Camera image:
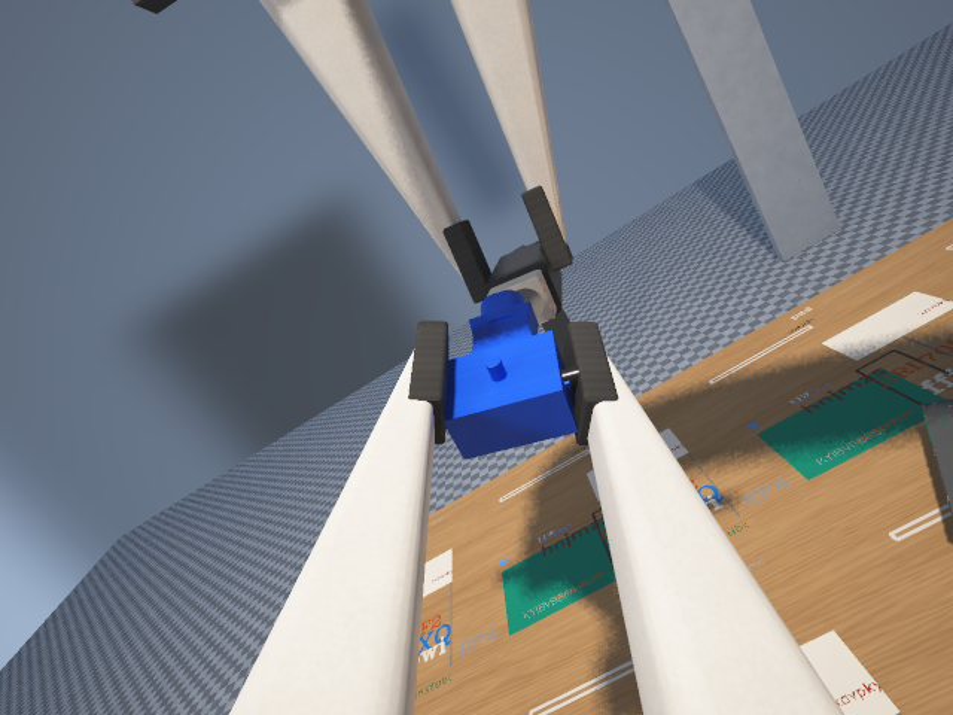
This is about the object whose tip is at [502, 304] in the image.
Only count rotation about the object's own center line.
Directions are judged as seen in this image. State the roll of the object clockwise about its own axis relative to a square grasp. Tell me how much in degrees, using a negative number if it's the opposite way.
-20.7
